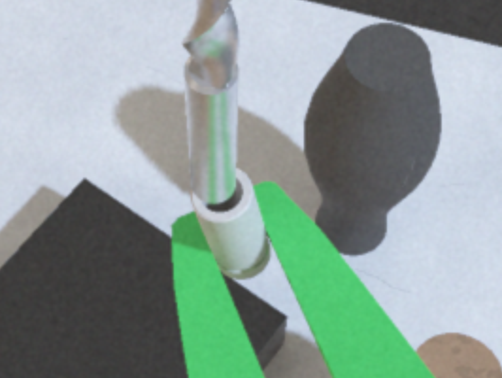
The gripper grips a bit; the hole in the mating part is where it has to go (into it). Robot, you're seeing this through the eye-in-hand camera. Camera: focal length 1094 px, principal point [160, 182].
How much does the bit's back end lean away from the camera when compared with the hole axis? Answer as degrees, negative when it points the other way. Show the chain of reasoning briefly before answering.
Leading end at [213, 184]
50 mm back along its center line: [210, 38]
If it were straight, that would be at [156, 27]
The difference has a component of 25.9 px nearer to the camera
At about 5.73 px/mm, that's 25.9 / 5.73 = 4.5 mm
Its back end leans asin(4.5 / 50) = 5° that way, so its leading end points further from the camera
So: -5

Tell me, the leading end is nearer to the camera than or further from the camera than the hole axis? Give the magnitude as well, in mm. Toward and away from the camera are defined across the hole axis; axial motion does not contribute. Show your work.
Leading end at [213, 184], hole at [221, 192]
Gap along the axis ≈ 11.2 mm
Pushed straight in, it lands at [222, 211]
Its miss has a component of 17.8 px nearer to the camera
Scale that way ≈ 4.63 px/mm
Offset = 17.8 / 4.63 = 3.8 mm
So: Nearer, 3.8 mm

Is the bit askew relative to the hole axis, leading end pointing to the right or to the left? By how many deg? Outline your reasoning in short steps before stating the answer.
Leading end at [213, 184]
50 mm back along its center line: [210, 38]
If it were straight, that would be at [156, 27]
The difference has a component of 47.1 px to the right
At about 7.07 px/mm, that's 47.1 / 7.07 = 6.7 mm
Its back end leans asin(6.7 / 50) = 8° that way, so its leading end points to the left
So: Left, 8°
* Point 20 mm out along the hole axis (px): [203, 142]
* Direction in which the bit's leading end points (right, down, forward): [0.05, 0.41, 0.91]
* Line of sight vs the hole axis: 28°
